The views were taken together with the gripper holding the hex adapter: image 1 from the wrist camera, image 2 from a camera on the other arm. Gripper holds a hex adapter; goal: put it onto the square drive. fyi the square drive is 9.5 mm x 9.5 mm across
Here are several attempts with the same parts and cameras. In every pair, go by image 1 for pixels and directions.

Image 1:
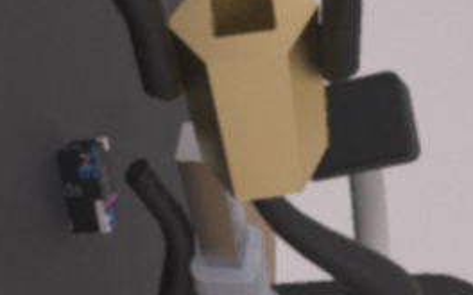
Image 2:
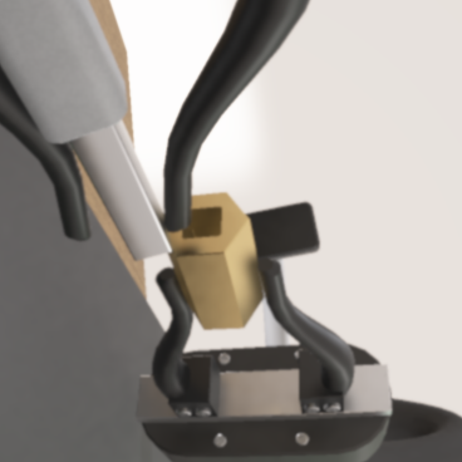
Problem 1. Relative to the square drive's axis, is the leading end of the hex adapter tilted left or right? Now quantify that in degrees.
1 deg right

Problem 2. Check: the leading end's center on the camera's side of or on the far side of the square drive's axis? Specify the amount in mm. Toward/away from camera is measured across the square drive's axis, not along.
7.6 mm to the camera's side
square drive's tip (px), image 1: (203, 141)
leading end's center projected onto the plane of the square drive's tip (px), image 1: (265, 163)
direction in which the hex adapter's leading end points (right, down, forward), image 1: [0.09, 0.55, 0.83]
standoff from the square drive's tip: 3.0 mm

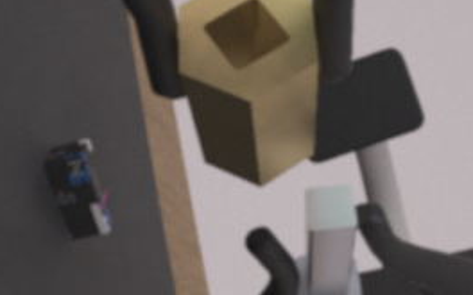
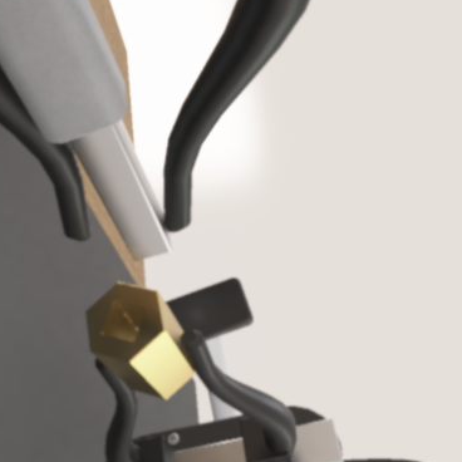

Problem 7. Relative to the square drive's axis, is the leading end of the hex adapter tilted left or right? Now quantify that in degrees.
1 deg left

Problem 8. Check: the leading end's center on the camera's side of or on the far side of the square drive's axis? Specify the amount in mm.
9.4 mm to the far side
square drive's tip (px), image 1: (330, 207)
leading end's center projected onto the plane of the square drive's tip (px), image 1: (260, 168)
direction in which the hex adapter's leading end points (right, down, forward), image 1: [0.02, 0.32, 0.95]
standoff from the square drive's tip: 14.6 mm

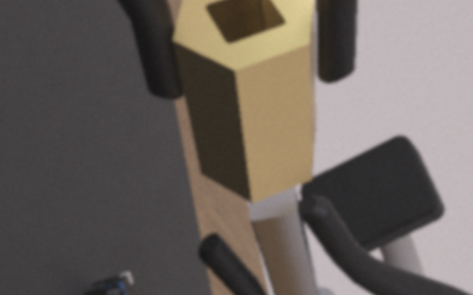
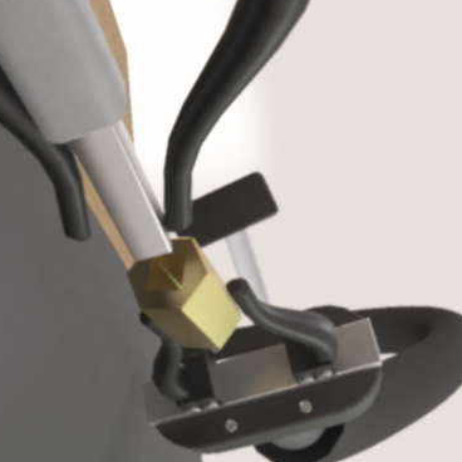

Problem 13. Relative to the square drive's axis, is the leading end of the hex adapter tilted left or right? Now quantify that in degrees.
6 deg left

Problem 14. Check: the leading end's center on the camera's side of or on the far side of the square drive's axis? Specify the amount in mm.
0.2 mm to the far side
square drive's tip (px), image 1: (272, 199)
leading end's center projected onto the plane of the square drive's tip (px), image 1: (272, 198)
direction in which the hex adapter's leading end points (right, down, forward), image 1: [0.05, 0.53, 0.84]
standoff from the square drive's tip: 13.2 mm
